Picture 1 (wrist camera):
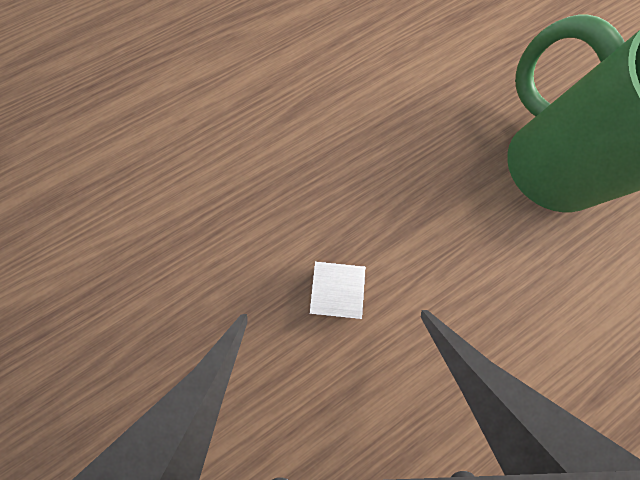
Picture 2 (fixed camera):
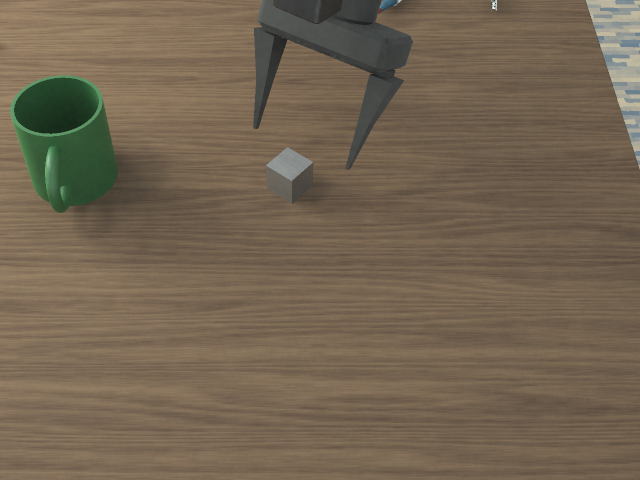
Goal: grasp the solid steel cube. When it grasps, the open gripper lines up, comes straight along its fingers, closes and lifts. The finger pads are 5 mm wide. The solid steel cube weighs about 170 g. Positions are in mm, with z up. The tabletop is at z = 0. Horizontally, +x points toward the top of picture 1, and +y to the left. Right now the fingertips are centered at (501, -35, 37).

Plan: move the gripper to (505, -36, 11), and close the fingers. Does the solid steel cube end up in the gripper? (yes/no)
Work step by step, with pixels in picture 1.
Open fingertips: (259, 306) and (406, 303)
Their height above the table: 11 mm
Way in: clear.
The fingers overlap it by 18 mm from their tips.
Width at the pads: 28 mm
Once gripped, the pads press on it head-on.
Weight: about 170 g
Center of mass: (336, 290)
The pads can hold that.
Answer: yes

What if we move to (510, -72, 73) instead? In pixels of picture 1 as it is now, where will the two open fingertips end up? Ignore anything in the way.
(323, 297) and (547, 292)

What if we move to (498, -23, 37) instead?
(222, 323) and (397, 319)

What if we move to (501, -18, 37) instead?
(214, 317) and (388, 313)

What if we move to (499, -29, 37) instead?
(235, 321) and (410, 317)
